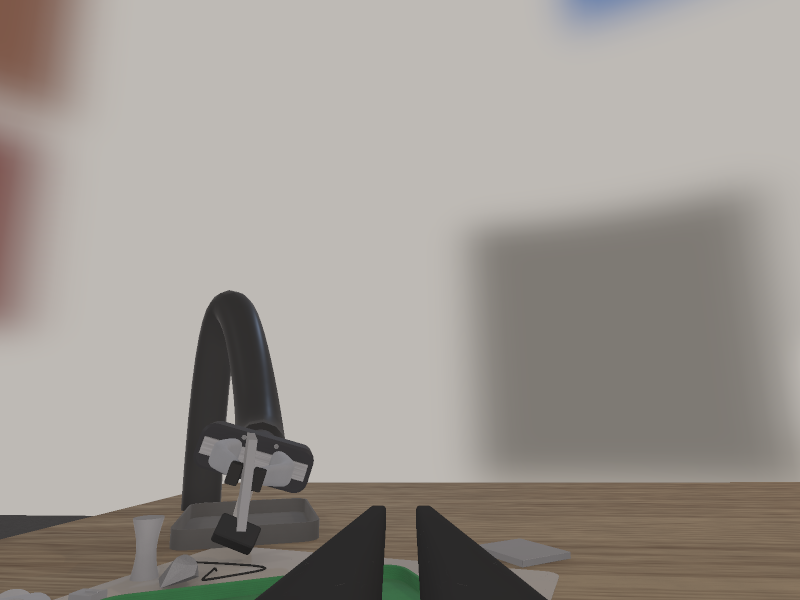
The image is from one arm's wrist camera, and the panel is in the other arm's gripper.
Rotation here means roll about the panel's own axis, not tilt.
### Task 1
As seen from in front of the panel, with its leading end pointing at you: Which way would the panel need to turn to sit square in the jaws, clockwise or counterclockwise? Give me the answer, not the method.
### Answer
clockwise

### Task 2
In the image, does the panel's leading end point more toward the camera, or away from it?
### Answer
toward
